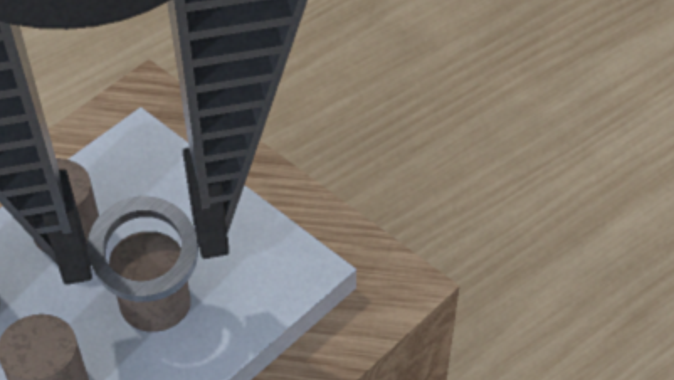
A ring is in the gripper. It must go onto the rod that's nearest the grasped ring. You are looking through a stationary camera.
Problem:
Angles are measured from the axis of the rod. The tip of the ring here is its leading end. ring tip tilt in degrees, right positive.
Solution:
2
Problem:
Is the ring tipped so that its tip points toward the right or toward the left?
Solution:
Its tip points toward the right.
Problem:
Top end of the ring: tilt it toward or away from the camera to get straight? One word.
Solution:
away
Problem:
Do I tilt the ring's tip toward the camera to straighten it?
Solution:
Yes.
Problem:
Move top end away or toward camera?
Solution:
away
